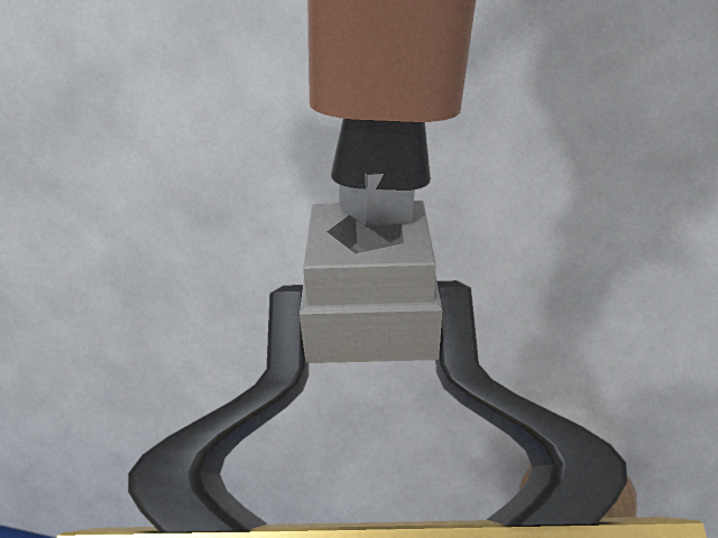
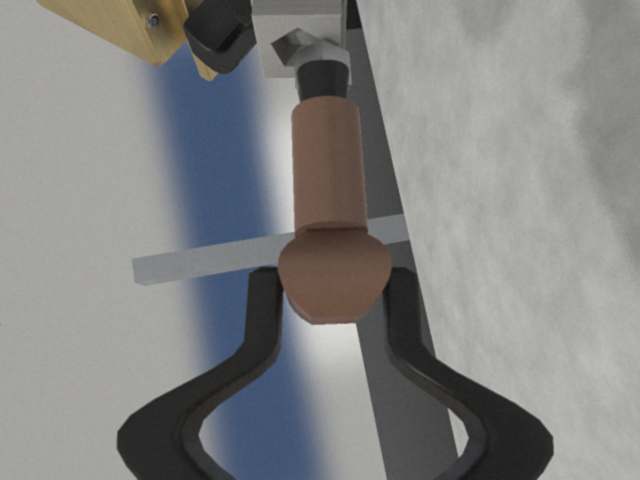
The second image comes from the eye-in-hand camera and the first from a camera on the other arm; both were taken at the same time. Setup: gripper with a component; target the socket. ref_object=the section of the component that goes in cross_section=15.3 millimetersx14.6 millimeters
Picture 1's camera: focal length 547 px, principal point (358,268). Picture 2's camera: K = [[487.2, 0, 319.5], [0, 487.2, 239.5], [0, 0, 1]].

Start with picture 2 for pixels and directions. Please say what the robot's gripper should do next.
Swing the component's tail end 3° left and 4° towards the camera, pivoting on its tip. Move the component 6 mm left and 2 mm towards the camera. Then push it straight in.
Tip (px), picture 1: (378,210)
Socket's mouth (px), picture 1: (368,230)
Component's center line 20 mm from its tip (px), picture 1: (384,113)
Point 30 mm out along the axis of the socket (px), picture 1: (363,75)
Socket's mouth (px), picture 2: (299,49)
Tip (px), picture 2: (321,57)
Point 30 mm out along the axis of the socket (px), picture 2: (296,142)
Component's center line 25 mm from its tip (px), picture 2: (325,136)
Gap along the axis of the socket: 1 mm
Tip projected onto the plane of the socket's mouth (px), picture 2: (321,55)
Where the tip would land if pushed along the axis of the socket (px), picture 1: (378,214)

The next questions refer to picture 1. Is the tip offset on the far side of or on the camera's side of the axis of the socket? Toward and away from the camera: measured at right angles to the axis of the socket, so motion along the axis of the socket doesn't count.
Far side

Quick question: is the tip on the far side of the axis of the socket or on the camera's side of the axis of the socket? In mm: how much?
6 mm to the far side
